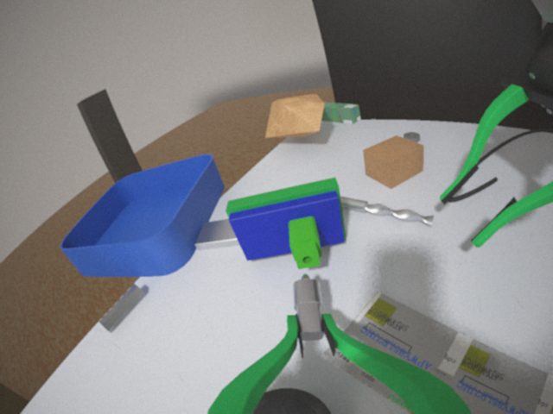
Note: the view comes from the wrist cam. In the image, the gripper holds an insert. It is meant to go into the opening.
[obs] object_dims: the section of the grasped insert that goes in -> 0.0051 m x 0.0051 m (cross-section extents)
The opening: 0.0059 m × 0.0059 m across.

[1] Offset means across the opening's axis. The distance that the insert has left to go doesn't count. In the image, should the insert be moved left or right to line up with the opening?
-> Right
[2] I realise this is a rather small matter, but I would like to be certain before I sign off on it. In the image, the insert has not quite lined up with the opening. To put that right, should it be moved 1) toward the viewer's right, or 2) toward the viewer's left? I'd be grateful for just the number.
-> 1
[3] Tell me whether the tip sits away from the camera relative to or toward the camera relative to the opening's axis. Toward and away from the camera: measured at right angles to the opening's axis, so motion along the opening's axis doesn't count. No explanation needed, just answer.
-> away
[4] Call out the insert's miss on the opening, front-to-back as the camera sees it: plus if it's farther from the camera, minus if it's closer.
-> +4 mm
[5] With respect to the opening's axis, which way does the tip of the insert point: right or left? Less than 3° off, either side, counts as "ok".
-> ok
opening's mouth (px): (307, 259)
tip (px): (305, 275)
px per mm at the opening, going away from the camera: 1.1
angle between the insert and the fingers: 34°
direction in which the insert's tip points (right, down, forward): [0.00, -0.57, 0.82]
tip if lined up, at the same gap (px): (308, 270)
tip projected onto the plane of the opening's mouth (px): (304, 264)
